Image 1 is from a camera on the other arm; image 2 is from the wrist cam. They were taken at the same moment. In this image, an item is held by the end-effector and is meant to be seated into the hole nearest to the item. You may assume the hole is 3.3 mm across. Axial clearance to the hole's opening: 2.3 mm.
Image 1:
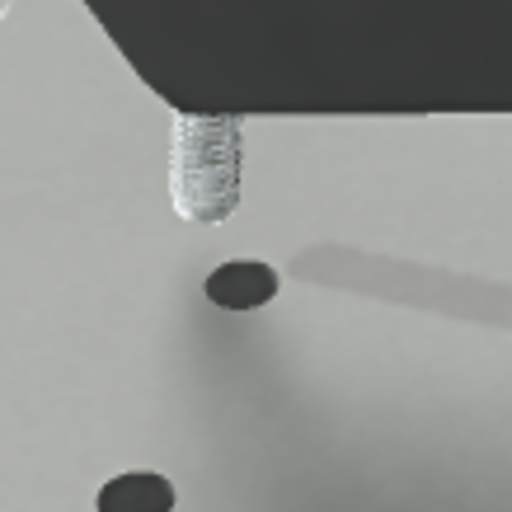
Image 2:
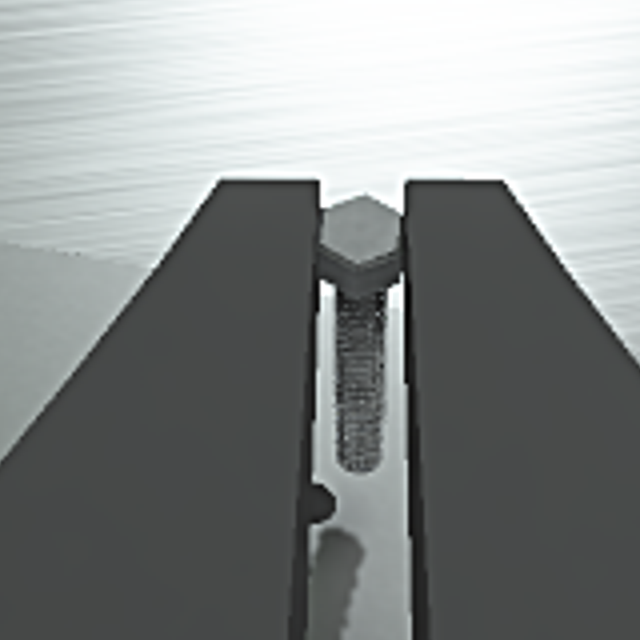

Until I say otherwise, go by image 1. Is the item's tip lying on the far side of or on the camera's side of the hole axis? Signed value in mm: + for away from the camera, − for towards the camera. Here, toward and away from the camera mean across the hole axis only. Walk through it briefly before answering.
Image 1: leading end at (206, 200), hole at (242, 284)
Image 2: leading end at (359, 454), hole at (309, 502)
Let g be the gap along the axis, d the offset away from image 1's camera, and s the offset to the right in image 1
s ≈ -1.1 mm
In image 1 it looks 3.9 mm out along the axis: 0.75 g + 0.66 d = 3.9
In image 2 it looks 2.4 mm across the axis (right is positive): 0.89 d + 0.45 s = 2.4
Solving: g = 2.3 mm, d = 3.3 mm
So: 3.3
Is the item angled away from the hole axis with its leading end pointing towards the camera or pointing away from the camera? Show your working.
If it were straight, the item would be seen about 50° from end-on
It's seen about 40° from end-on
Its upper end leans 50 - 40 = 10° towards the camera, so its leading end points away from the camera
So: away
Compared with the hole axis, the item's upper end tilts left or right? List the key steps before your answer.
Leading end at (206, 200)
10 mm back along its center line: (208, 48)
If it were straight, that would be at (183, 21)
The difference has a component of 21.9 px right
At about 23.92 px/mm, that's 21.9 / 23.92 = 0.9 mm
Its upper end leans asin(0.9 / 10) = 5° that way, so its leading end points left
So: right
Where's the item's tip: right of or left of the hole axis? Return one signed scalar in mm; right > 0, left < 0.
-1.1
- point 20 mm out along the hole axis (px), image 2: (358, 269)
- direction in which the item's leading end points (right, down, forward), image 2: [0.00, 0.66, 0.75]
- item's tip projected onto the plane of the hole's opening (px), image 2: (354, 479)
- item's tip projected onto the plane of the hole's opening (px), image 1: (211, 240)
